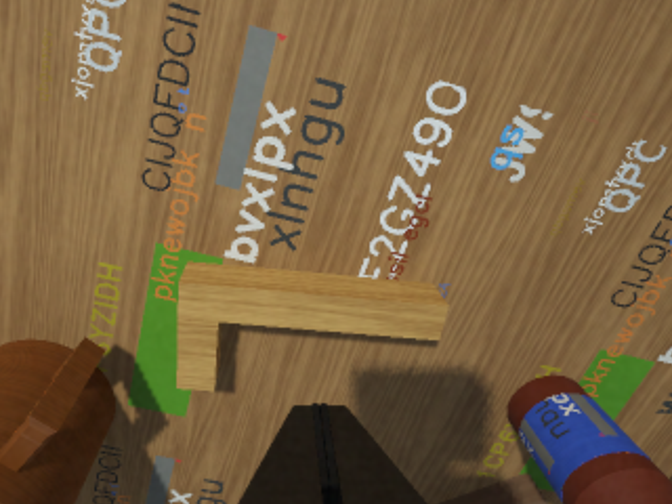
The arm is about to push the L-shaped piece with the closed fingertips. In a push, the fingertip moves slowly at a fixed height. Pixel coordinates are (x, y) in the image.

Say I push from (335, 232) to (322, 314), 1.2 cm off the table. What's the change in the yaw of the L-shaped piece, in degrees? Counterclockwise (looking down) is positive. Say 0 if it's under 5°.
-14
